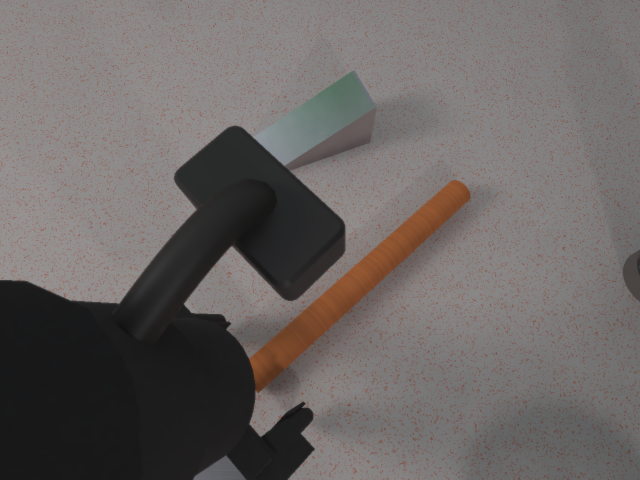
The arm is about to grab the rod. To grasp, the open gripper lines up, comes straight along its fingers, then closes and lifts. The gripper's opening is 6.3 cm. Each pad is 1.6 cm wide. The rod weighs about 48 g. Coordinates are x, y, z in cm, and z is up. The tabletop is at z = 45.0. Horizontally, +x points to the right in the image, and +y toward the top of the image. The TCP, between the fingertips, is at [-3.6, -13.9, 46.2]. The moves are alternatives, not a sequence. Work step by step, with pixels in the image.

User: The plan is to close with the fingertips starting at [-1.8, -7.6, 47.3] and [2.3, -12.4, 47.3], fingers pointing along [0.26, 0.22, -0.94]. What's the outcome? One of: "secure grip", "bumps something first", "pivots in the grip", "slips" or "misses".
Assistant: Open fingertips: [289, 264] and [357, 341]
Their height above the table: 2.3 cm
Way in: clear.
Between the pads: nothing. They close 0.2 cm short of it.
Answer: misses

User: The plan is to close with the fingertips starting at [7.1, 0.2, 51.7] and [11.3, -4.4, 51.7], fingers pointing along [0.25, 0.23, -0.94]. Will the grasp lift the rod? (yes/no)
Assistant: Open fingertips: [434, 120] and [516, 186]
Their height above the table: 6.7 cm
Way in: clear.
Between the pads: nothing. They close 4.8 cm short of it.
Answer: no

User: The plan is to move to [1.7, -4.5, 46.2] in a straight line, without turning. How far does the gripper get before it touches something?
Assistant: Path of the gripper's tip: [257, 371] to [342, 228]
Height above the table: 1.2 cm to 1.2 cm
After 7.2 cm, a finger hits the rod at [348, 309].
Answer: About 7.2 cm

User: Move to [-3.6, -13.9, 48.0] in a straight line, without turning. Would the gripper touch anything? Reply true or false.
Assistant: Path of the gripper's tip: [257, 371] to [253, 366]
Height above the table: 1.2 cm to 3.0 cm
Nothing is in the way.
Answer: false

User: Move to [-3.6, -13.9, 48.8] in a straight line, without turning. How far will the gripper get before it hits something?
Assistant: Path of the gripper's tip: [257, 371] to [251, 363]
Height above the table: 1.2 cm to 3.8 cm
Nothing is in the way.
Answer: All the way

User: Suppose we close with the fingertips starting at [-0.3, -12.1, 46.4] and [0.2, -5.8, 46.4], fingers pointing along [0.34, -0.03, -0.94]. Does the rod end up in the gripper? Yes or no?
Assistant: Open fingertips: [313, 340] and [321, 245]
Their height above the table: 1.4 cm
Way in: a finger hits the rod at [297, 338].
Answer: No

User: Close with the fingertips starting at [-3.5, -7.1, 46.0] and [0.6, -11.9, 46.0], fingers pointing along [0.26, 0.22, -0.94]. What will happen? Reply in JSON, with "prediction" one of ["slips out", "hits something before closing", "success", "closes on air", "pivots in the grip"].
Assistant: Open fingertips: [264, 264] and [327, 337]
Their height above the table: 1.0 cm
Way in: clear.
The fingers overlap it by 1.2 cm from their tips.
Width at the pads: 1.8 cm
Once gripped, the pads press on it about 5° from head-on.
Weight: about 48 g
Center of mass: [364, 276]
The pads can hold that.
Answer: {"prediction": "success"}

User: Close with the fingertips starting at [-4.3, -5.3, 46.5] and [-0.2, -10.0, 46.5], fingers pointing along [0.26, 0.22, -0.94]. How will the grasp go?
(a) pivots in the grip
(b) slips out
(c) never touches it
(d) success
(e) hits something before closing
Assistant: Open fingertips: [252, 236] and [314, 306]
Their height above the table: 1.5 cm
Way in: a finger hits the rod at [309, 321].
Answer: e
